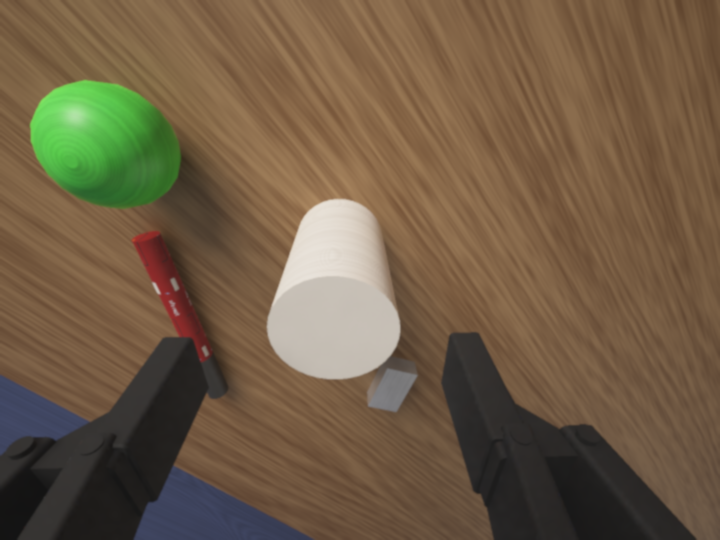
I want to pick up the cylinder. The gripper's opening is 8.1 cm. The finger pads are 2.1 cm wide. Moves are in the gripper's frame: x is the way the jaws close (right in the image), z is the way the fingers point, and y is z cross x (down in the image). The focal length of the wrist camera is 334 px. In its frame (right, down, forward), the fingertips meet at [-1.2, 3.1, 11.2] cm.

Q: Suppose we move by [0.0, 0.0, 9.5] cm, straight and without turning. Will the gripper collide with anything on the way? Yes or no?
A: No

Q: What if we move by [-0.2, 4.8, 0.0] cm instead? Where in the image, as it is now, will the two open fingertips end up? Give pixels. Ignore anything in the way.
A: [225, 450] and [425, 445]

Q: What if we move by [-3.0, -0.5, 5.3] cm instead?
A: [177, 272] and [353, 270]
